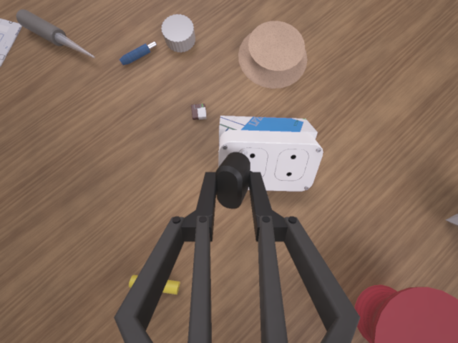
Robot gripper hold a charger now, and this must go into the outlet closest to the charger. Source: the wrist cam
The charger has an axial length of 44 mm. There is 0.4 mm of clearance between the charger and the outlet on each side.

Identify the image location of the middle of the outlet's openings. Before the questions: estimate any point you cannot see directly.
(251, 164)
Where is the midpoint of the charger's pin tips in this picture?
(245, 161)
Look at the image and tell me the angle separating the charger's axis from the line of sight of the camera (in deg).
35
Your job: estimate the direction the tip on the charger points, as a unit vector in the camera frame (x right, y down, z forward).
[0.35, -0.53, 0.77]
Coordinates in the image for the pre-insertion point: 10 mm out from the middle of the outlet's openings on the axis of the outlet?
(252, 170)
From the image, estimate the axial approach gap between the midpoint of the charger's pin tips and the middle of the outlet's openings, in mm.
2
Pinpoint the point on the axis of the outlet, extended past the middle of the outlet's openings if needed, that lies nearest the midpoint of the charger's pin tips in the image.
(251, 166)
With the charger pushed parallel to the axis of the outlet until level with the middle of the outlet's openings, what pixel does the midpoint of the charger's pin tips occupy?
(244, 159)
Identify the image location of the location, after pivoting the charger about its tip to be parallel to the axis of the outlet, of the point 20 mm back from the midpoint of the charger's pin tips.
(246, 174)
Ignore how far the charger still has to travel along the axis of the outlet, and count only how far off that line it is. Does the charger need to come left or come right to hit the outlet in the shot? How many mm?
Right, 5 mm
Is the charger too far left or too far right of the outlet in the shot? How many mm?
Left, 5 mm
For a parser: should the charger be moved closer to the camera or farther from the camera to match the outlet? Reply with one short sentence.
It should be moved farther from the camera.
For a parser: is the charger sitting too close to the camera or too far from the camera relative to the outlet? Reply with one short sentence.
It is too close to the camera.
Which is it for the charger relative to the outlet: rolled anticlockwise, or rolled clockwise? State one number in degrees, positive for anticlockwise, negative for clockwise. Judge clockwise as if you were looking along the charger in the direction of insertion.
2
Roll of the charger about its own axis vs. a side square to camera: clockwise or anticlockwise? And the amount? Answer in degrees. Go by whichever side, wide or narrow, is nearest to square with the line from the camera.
23° anticlockwise
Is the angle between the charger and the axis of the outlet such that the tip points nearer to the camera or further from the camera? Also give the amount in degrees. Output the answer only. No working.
4° further
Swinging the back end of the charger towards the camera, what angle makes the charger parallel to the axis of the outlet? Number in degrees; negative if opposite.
-4
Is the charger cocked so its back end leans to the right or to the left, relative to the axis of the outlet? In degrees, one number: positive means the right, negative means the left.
-20
